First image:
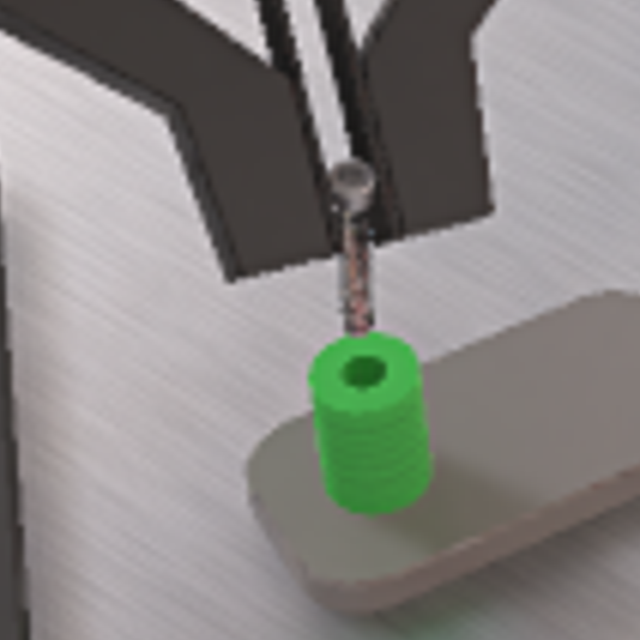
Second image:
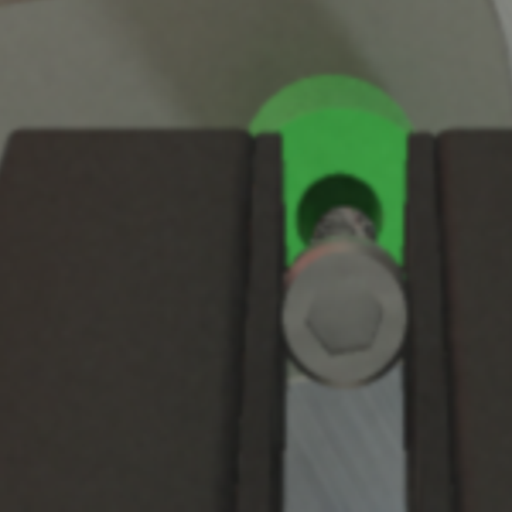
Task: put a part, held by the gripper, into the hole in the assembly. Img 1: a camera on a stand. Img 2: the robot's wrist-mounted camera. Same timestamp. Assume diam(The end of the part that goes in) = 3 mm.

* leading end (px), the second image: (344, 240)
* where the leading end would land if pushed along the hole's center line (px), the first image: (364, 374)
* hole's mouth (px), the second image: (339, 218)
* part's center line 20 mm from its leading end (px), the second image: (344, 306)
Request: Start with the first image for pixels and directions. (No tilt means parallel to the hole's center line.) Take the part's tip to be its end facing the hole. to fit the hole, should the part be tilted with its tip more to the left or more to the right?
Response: right
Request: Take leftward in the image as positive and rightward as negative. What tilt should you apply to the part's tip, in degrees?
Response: -3°
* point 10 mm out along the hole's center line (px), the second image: (347, 264)
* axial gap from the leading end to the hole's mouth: 6.7 mm
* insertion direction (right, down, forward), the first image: [-0.02, 0.78, 0.63]
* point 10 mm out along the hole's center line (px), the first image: (354, 300)
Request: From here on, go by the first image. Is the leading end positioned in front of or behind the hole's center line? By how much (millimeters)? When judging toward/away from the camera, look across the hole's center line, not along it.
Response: in front, 0.4 mm
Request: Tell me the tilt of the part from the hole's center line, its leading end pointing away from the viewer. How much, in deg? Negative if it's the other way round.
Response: 5
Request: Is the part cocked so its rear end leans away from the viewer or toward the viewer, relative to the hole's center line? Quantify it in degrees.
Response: toward, 5°
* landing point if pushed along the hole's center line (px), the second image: (339, 211)
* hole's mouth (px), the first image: (364, 371)
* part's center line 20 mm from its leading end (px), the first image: (352, 190)
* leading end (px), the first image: (358, 326)
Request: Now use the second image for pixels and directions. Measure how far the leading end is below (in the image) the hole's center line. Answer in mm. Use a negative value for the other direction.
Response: -0.4
